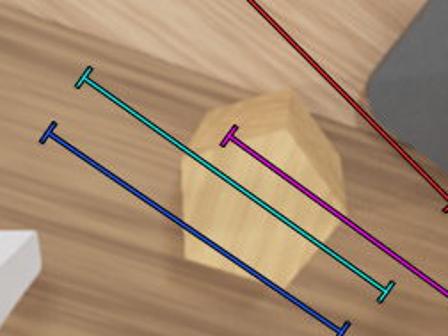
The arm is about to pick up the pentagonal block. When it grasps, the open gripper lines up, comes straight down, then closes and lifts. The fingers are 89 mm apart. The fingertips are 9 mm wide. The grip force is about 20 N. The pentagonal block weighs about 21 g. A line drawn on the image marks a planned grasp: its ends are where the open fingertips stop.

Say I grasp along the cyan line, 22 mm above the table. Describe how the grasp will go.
It's held firmly, and lifts cleanly.
